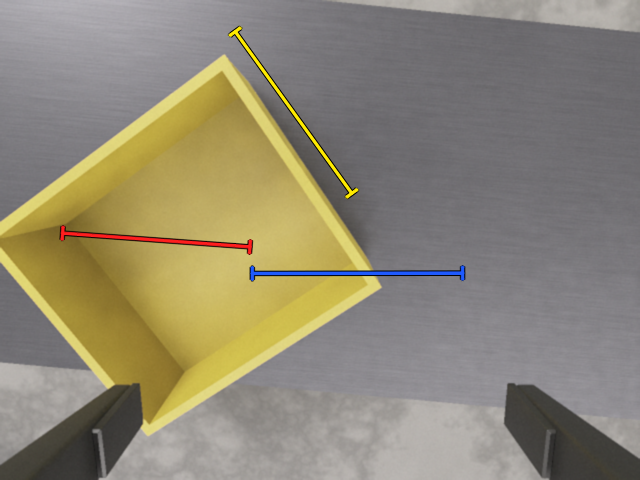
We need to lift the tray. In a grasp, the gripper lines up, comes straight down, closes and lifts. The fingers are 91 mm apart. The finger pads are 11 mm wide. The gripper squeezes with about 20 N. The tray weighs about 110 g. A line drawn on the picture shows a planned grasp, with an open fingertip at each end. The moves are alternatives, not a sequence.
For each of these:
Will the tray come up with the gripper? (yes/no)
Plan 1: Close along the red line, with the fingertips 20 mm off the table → no
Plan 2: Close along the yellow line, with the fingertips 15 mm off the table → no
